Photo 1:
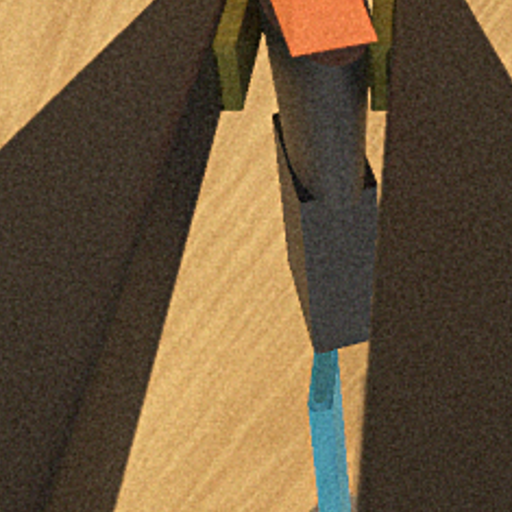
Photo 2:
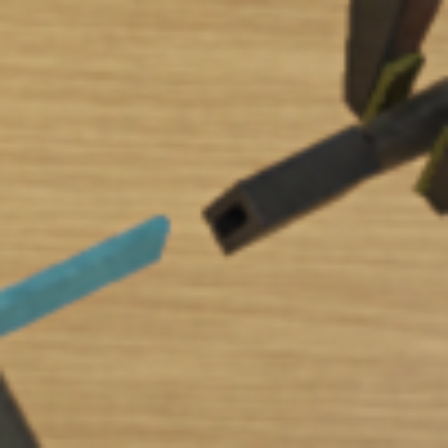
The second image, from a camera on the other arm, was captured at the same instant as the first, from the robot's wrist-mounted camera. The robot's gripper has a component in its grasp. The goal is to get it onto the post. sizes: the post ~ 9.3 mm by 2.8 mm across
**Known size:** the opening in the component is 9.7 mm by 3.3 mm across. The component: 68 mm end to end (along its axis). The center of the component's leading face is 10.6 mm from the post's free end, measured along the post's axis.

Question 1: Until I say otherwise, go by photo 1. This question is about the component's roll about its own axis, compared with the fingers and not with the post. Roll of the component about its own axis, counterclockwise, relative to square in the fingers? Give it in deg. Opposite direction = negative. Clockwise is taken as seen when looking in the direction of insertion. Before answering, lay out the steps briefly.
Across its leading end, its midline runs from (300, 306) to (368, 290)
Square in the fingers, that would run from (299, 298) to (369, 298)
So it's rolled about 18° counterclockwise
Answer: +18
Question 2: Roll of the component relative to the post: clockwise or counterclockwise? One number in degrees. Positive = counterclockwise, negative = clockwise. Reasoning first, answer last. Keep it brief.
Across its leading end, its midline runs from (300, 306) to (368, 290)
Matched to the post, that would run from (299, 298) to (369, 298)
So it's rolled about 18° counterclockwise
Answer: +18
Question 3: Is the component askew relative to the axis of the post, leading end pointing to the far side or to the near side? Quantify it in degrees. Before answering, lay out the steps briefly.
If it were straight, the component would be seen about 42° from end-on
It's seen about 42° from end-on
Its tail end leans 42 - 42 = 0°
Answer: 0 degrees
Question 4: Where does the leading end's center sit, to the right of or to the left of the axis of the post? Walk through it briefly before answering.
Leading end at (334, 298), post at (322, 373)
Gap along the axis ≈ 10.6 mm
Pushed straight on, it lands at (339, 363)
Its miss has a component of 17.7 px right
Scale that way ≈ 8.92 px/mm
Offset = 17.7 / 8.92 = 2.0 mm
Answer: right
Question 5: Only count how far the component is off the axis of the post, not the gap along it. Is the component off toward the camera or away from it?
away
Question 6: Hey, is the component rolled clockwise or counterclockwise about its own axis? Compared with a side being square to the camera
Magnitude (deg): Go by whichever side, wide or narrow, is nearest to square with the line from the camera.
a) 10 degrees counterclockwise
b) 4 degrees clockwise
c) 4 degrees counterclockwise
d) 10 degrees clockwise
a
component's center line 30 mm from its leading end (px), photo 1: (316, 73)
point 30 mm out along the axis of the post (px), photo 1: (303, 170)
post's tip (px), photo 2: (163, 235)
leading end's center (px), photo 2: (231, 220)
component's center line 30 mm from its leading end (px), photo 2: (394, 138)
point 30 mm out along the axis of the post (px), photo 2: (333, 151)
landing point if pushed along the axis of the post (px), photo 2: (168, 251)
